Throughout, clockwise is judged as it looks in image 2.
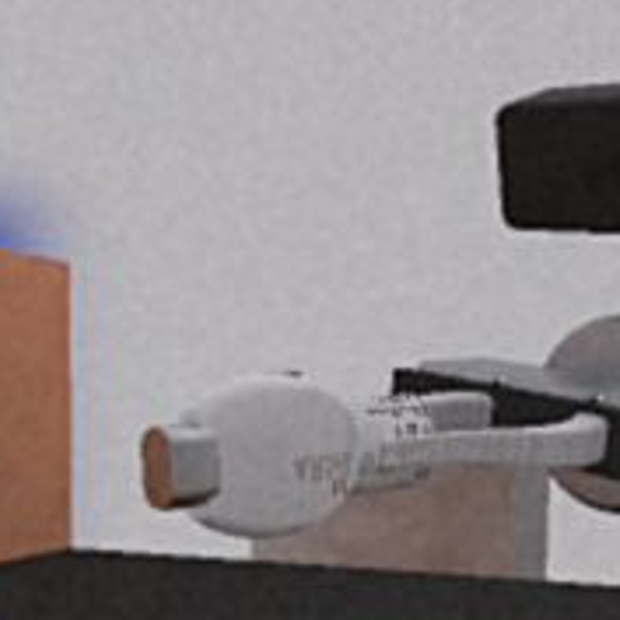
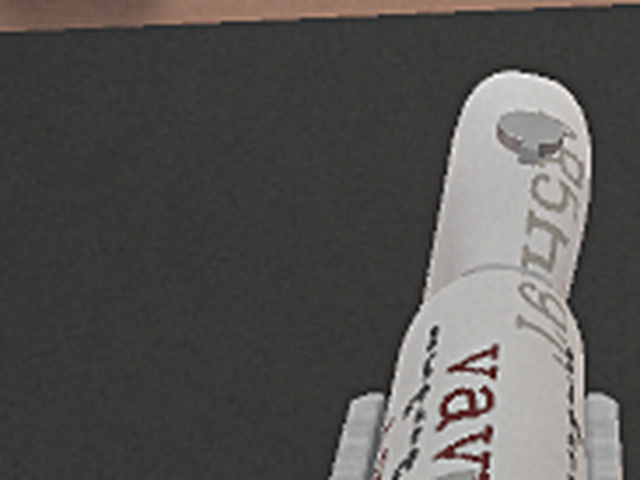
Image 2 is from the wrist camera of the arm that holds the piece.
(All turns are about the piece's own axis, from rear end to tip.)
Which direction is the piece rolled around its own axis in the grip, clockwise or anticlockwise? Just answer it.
Clockwise
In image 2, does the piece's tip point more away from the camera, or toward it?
Away
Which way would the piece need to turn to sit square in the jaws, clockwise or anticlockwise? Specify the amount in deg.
Anticlockwise, 11°
